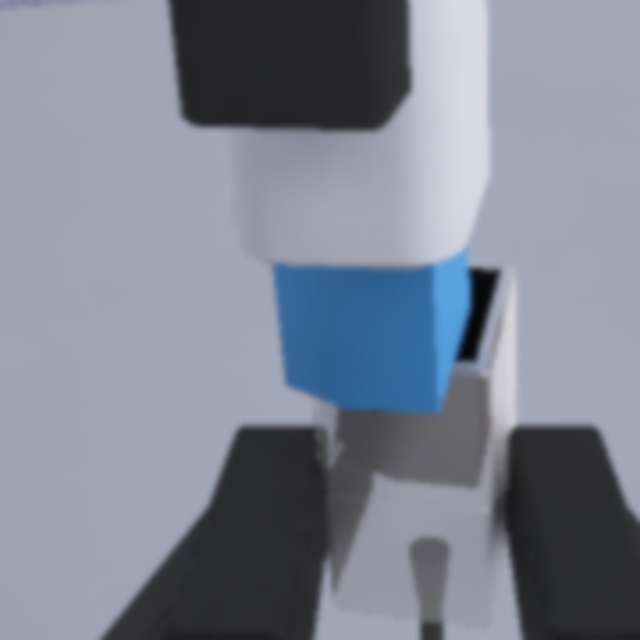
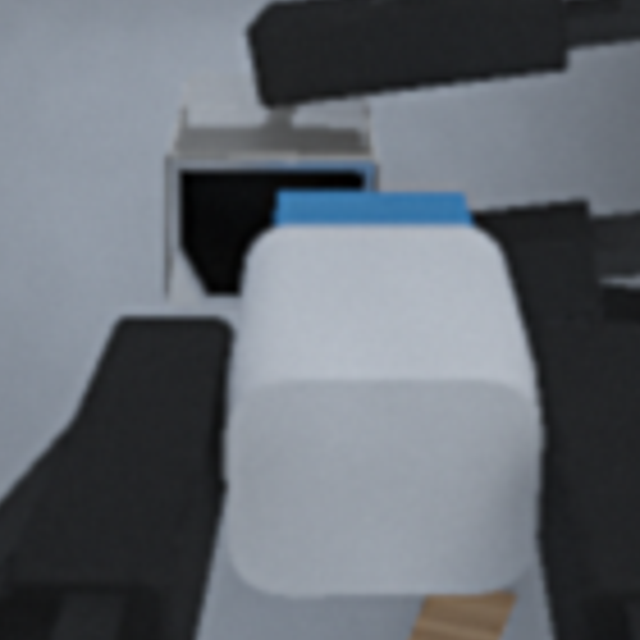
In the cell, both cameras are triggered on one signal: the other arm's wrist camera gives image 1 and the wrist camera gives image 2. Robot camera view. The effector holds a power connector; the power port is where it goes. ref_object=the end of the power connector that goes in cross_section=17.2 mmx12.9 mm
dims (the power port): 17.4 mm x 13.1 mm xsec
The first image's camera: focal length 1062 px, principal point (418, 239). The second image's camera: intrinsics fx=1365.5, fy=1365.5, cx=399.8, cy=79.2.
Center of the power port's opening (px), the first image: (419, 308)
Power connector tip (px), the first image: (379, 354)
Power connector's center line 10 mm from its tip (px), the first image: (372, 246)
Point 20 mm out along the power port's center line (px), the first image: (411, 99)
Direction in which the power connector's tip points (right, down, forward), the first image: [0.04, 0.91, 0.41]
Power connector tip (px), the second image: (371, 253)
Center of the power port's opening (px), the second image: (271, 234)
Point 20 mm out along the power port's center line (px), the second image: (265, 329)
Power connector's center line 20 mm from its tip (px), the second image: (376, 354)
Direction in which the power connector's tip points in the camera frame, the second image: [-0.04, -0.29, 0.96]
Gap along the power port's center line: 1 mm
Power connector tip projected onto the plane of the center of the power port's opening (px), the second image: (370, 250)
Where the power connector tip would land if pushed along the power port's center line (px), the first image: (380, 362)
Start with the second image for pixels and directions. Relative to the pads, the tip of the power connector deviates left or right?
Left
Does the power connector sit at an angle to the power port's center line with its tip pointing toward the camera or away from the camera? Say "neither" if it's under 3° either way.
neither
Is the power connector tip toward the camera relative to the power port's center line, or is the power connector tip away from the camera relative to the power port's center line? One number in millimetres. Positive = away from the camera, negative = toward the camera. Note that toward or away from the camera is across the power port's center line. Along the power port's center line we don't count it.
2
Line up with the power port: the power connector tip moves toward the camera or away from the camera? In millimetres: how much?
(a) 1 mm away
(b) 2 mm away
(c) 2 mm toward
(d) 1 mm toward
c
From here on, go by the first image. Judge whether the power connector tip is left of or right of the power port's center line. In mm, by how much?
4 mm left
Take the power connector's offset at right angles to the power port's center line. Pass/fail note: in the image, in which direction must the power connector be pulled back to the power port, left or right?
Right
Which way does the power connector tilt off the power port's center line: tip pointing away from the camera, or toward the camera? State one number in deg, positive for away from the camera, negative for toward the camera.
-2
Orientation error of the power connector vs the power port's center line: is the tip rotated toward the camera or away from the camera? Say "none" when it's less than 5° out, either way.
none
